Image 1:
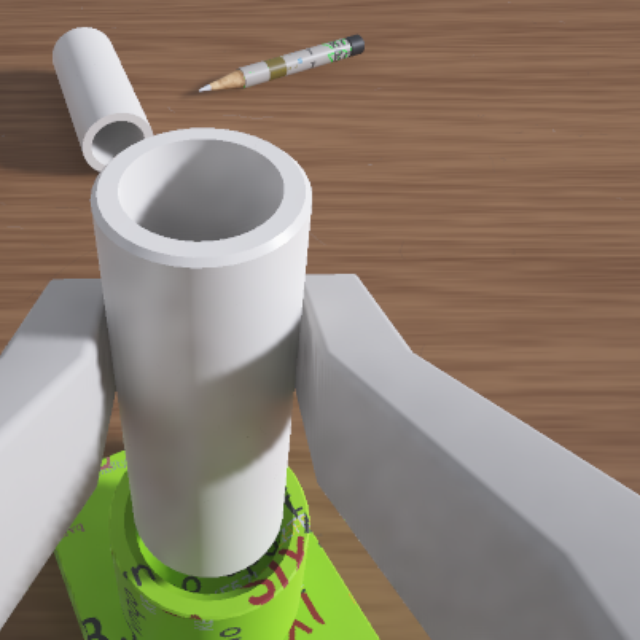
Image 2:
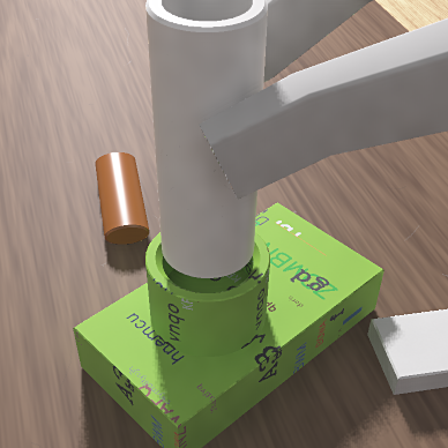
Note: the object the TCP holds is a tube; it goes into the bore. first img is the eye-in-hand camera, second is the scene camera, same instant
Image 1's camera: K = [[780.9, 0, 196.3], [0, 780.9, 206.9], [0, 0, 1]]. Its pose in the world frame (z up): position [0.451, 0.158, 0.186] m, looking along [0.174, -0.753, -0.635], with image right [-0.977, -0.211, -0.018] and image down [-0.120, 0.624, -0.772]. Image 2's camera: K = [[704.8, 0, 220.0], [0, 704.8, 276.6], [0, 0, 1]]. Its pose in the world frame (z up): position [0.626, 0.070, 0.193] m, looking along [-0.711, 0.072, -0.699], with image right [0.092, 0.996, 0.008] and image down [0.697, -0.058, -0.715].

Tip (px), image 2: (207, 245)
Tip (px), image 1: (207, 502)
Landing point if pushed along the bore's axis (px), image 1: (208, 514)
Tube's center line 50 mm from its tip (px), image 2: (207, 98)
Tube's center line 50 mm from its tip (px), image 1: (203, 320)
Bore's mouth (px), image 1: (208, 514)
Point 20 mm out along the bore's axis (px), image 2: (207, 204)
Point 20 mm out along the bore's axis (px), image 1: (207, 454)
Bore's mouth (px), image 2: (207, 255)
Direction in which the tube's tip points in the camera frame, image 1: [0.02, 0.77, 0.64]
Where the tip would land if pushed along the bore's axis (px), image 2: (208, 256)
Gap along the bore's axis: 4 mm
